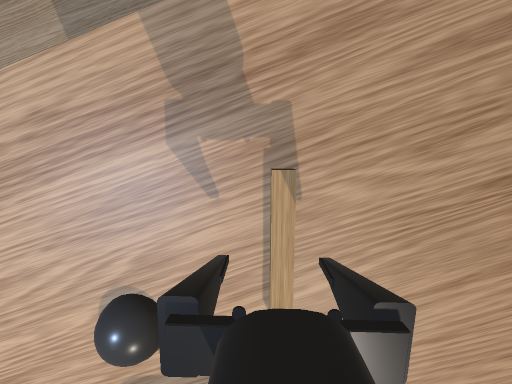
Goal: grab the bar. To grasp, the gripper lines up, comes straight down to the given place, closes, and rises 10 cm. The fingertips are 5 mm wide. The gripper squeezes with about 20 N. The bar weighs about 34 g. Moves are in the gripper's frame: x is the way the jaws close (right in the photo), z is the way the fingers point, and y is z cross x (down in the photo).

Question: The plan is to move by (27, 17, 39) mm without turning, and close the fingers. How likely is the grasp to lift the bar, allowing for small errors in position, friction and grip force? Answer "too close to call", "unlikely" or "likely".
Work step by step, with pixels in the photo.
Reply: Open fingertips: (265, 257) and (337, 259)
Their height above the table: 7 mm
Way in: clear.
The fingers overlap it by 15 mm from their tips.
Width at the pads: 19 mm
Once gripped, the pads press on it about 10° from head-on.
Weight: about 34 g
Center of mass: (281, 249), 9 mm horizontally from the middle of where it's gripped
The pads can hold that.
Answer: likely

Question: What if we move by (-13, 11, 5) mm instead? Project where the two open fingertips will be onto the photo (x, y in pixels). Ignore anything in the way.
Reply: (212, 269) and (298, 271)

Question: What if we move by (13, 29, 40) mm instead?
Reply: (250, 269) and (320, 271)
